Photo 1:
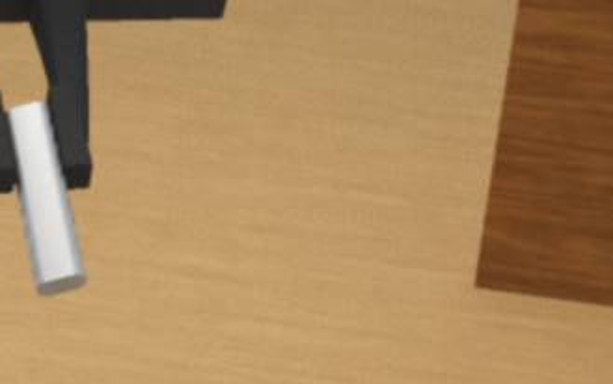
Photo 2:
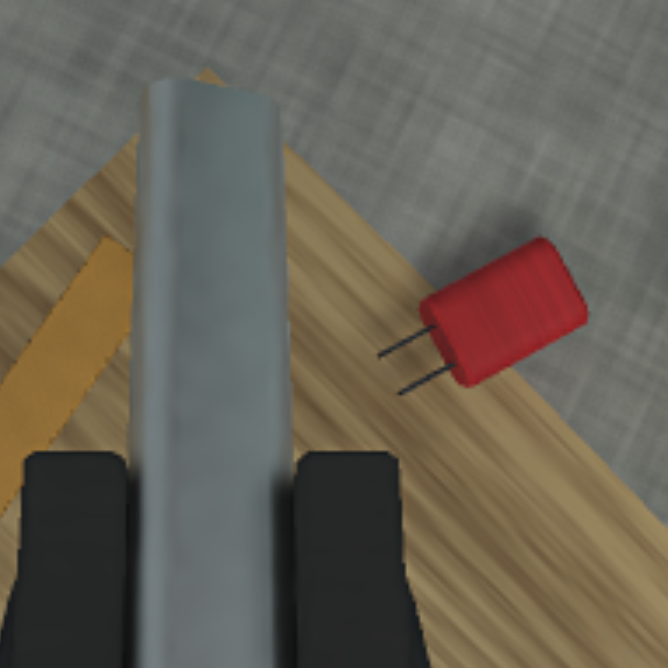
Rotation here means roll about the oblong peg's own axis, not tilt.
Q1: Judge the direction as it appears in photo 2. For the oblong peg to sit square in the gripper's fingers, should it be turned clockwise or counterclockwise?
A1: counterclockwise
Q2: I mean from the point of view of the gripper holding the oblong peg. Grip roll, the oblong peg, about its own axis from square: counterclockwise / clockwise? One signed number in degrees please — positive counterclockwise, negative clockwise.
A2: -18.3
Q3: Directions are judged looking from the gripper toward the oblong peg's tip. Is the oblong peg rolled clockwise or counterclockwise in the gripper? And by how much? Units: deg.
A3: clockwise, 18.3°
